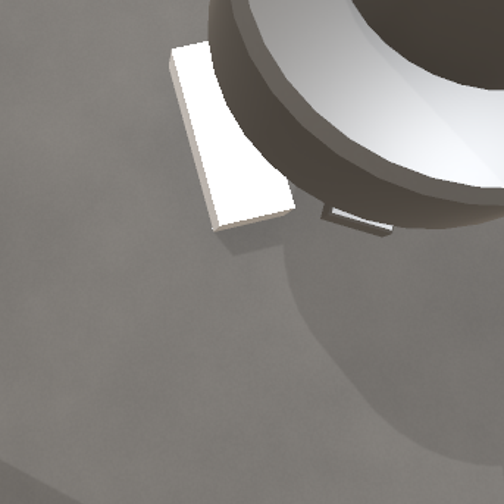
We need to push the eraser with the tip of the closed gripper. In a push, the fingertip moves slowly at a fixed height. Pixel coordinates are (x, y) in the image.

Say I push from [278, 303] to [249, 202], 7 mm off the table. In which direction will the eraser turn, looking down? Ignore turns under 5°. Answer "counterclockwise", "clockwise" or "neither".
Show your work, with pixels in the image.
In the image, it goes mostly up.
The center of mass is at [228, 132].
The push's line passes through the center of mass.
Pushing up, through the center of mass, slides it with almost no turn.
Answer: neither
